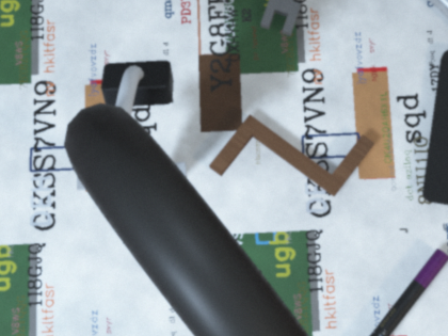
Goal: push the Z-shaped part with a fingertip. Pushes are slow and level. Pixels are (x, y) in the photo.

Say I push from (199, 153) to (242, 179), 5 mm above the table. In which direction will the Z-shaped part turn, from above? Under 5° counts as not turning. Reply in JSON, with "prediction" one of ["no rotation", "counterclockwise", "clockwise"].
{"prediction": "counterclockwise"}
